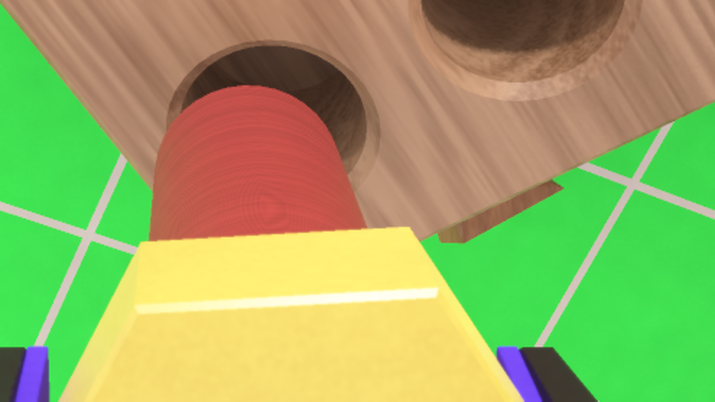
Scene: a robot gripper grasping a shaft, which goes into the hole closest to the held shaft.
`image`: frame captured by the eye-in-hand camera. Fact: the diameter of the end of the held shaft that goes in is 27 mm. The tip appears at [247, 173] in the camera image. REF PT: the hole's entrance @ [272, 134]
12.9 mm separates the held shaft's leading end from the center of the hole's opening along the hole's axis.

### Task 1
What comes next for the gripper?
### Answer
Swing the shaft's tail end 4° left and 17° farther from the camera, pivoting on its tip. Shift the shaft 3.3 mm right and 1.1 mm farther from the camera. Then guide it straight in.
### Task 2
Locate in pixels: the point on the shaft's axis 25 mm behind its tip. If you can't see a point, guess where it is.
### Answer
[255, 232]
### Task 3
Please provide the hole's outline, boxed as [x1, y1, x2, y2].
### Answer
[178, 52, 366, 211]
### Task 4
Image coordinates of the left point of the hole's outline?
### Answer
[178, 126]
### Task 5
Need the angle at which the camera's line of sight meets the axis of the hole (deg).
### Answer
32
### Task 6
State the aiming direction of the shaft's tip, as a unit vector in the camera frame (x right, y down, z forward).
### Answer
[0.00, -0.18, 0.98]
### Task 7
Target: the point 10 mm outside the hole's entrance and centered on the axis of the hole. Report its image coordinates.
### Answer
[269, 170]
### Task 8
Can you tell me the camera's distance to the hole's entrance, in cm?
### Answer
20.8 cm
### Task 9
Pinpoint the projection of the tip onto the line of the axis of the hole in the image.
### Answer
[269, 182]
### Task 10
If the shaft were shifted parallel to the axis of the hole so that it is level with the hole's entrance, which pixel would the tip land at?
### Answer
[251, 126]
